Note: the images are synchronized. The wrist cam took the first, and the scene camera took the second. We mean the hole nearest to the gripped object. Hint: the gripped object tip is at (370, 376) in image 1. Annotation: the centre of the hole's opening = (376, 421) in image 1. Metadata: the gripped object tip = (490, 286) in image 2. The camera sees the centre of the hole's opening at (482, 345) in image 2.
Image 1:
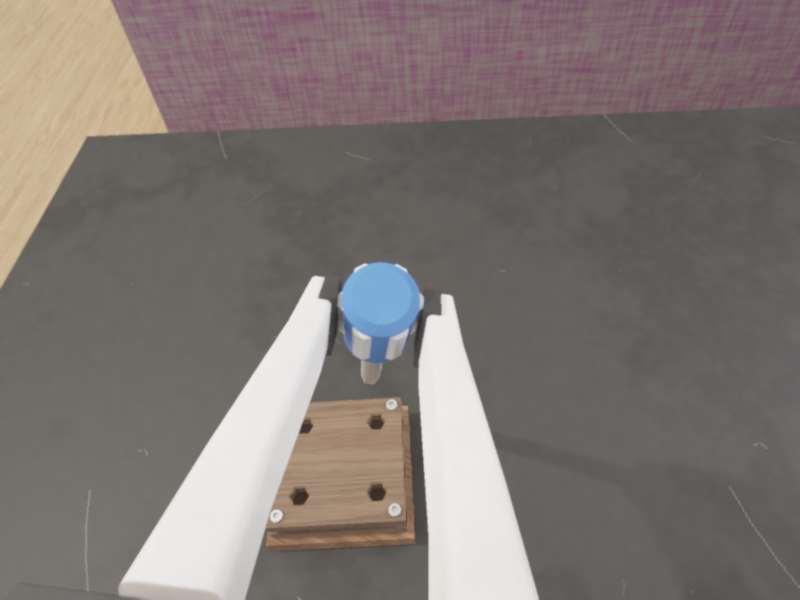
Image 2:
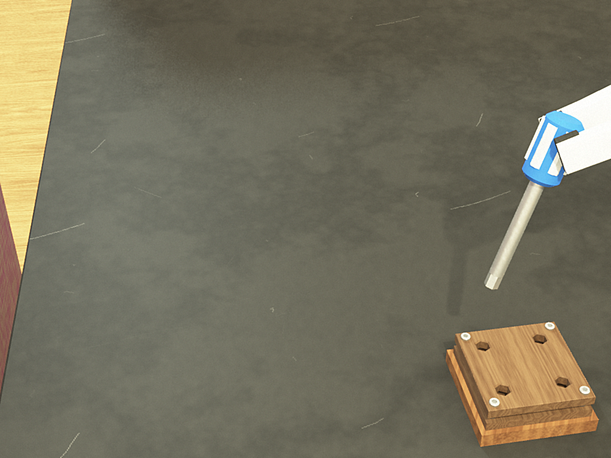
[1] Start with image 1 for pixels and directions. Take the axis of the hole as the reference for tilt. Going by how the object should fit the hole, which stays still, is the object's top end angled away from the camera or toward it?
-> The top end is angled 20 degrees toward the camera.
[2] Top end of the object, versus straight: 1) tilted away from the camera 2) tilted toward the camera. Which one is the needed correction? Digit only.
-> 1
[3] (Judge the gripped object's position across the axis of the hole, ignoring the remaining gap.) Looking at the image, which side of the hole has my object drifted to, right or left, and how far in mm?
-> Right, 1.3 mm
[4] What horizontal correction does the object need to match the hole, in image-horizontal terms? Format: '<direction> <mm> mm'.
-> left 1.3 mm
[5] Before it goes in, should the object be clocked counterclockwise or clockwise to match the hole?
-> counterclockwise
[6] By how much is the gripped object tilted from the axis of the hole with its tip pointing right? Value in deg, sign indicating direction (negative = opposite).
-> -4
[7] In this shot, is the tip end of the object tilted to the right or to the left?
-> It's tilted to the left.
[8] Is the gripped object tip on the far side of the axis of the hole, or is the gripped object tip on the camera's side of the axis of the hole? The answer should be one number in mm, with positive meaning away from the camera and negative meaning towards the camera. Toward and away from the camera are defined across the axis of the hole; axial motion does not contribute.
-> -0.4
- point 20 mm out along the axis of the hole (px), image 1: (373, 405)
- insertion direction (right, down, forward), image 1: [0.06, 0.62, 0.78]
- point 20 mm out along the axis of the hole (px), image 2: (485, 323)
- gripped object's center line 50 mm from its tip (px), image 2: (520, 220)
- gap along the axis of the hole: 51.1 mm
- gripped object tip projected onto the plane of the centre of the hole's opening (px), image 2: (482, 343)
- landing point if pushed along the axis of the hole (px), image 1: (378, 421)
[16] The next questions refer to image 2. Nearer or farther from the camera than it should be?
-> farther
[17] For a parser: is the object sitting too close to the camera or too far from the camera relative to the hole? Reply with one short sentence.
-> It is too far from the camera.
